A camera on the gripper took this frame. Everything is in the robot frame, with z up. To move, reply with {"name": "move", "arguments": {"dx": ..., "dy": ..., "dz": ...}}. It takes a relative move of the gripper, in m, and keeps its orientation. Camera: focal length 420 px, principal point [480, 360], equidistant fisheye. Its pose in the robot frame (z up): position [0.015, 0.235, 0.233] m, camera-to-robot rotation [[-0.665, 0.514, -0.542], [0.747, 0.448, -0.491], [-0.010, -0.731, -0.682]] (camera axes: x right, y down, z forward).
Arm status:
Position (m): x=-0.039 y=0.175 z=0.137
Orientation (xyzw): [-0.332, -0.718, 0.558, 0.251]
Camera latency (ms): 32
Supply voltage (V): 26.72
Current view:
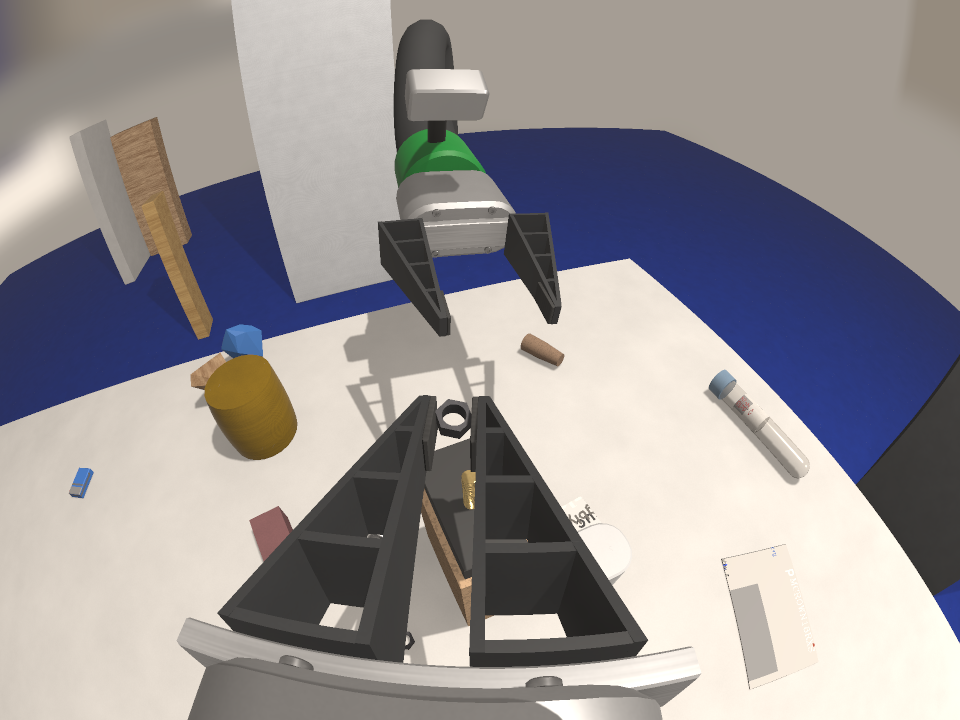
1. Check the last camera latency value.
32 ms
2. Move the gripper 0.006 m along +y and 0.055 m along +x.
{"name": "move", "arguments": {"dx": 0.055, "dy": 0.006, "dz": 0.000}}
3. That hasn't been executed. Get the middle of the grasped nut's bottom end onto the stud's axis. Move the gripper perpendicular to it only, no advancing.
{"name": "move", "arguments": {"dx": -0.002, "dy": 0.004, "dz": 0.000}}
